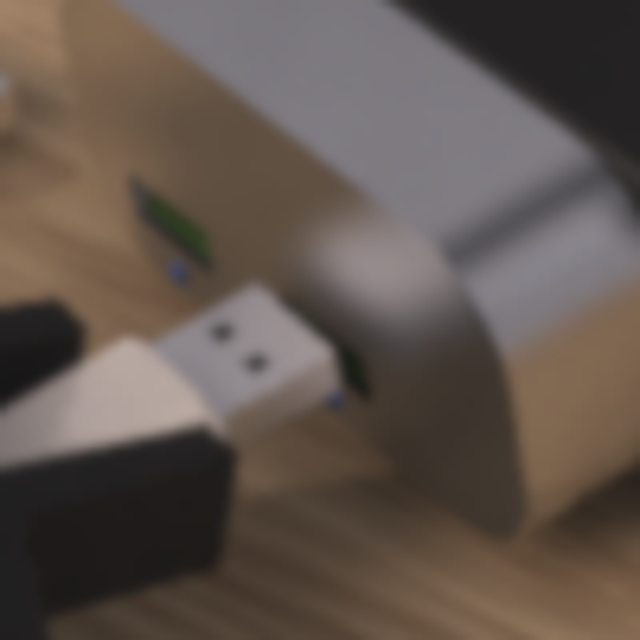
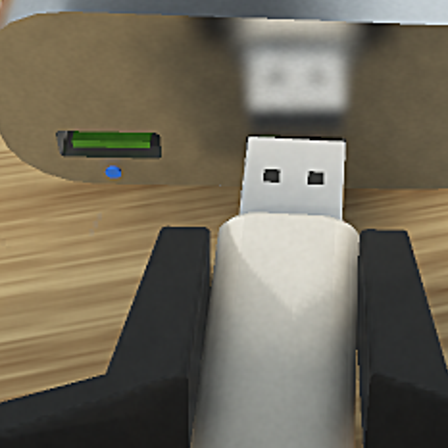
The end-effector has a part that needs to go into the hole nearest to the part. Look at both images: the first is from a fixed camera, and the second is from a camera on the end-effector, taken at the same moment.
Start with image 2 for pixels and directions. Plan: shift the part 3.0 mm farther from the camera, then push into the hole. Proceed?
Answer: No. Swing the part's back end 2° right and 3° closer to the camera, pivoting on its tip. Then make that move, and guide it straight in.
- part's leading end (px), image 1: x=299, y=334
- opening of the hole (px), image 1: x=325, y=349
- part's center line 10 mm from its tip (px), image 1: x=202, y=392
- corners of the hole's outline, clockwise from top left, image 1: x=277, y=291, x=365, y=360, x=373, y=407, x=286, y=337
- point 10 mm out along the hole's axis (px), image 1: x=230, y=404
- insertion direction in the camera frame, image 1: [0.78, -0.51, 0.37]
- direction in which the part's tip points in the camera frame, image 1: [0.79, -0.52, 0.31]
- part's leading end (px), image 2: x=296, y=148
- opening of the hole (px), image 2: x=295, y=149
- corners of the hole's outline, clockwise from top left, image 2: x=245, y=135, x=346, y=137, x=344, y=162, x=246, y=160
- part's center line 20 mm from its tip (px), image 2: x=284, y=296
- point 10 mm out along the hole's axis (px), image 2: x=293, y=214
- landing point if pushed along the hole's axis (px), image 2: x=297, y=134
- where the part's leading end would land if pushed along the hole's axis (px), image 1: x=320, y=322

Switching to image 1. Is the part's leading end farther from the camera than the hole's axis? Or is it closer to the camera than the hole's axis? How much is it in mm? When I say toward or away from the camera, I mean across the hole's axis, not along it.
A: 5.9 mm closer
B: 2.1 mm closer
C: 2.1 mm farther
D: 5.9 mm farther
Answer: B
